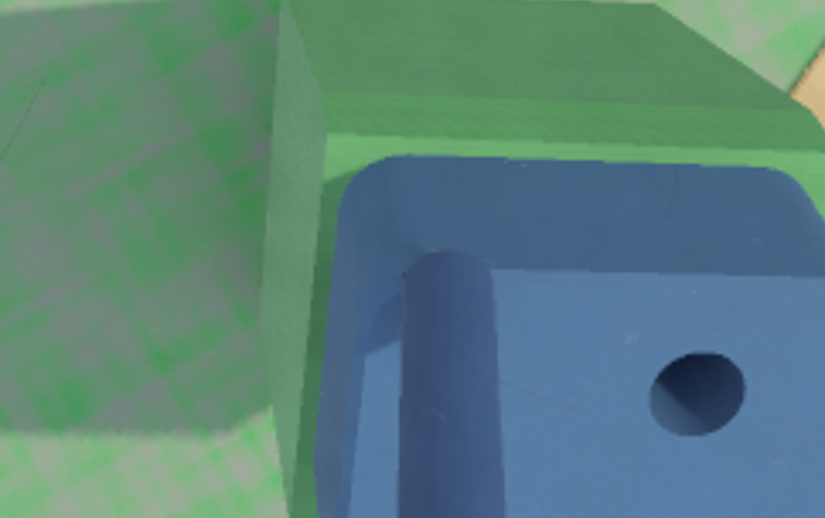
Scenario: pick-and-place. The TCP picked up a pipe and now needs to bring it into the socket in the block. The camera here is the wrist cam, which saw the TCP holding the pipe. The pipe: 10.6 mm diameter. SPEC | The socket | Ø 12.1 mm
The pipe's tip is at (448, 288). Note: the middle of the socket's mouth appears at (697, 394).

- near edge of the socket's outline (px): (684, 355)
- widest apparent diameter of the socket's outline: 99 px
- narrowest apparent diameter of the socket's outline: 81 px
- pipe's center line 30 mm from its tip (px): (450, 475)
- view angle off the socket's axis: 38°
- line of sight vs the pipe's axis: 37°
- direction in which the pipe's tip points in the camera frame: [-0.01, -0.41, 0.91]
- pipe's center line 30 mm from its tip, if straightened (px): (487, 452)
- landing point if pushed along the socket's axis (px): (445, 277)

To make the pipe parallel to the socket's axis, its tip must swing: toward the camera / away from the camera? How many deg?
away, 3°

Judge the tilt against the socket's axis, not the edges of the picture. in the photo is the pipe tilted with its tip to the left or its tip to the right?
right

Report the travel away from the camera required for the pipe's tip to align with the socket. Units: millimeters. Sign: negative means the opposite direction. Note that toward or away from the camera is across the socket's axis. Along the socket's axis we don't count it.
27.2

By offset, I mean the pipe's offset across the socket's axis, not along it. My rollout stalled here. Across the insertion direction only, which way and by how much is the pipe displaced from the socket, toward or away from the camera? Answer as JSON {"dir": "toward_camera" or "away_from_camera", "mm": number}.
{"dir": "toward_camera", "mm": 27.2}
